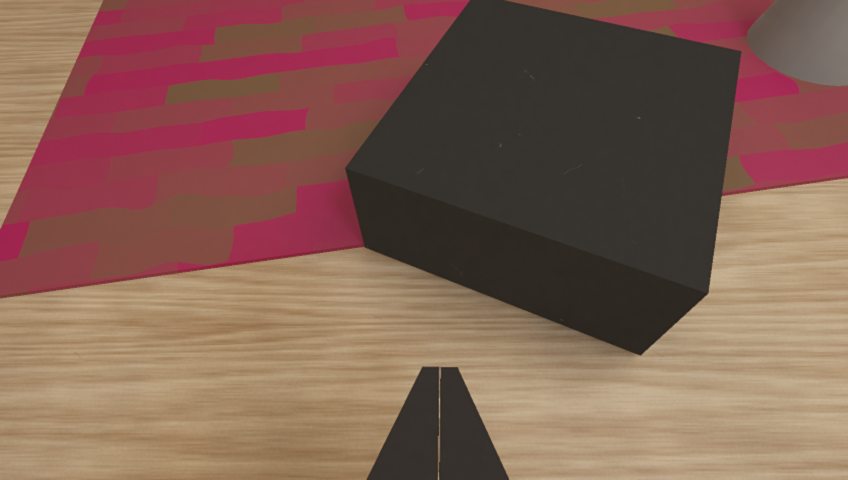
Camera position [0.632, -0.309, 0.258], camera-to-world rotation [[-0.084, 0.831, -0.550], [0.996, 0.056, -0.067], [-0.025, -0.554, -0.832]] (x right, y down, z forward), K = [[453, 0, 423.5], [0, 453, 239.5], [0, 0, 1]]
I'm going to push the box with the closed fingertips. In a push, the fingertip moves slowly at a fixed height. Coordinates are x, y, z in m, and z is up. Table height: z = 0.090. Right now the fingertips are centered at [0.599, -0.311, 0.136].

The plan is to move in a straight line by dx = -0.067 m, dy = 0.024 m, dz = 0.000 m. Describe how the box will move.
It slides along with almost no turn.

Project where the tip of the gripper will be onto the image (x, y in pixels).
[522, 197]

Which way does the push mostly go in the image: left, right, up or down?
up

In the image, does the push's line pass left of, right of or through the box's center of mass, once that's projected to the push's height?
Through it
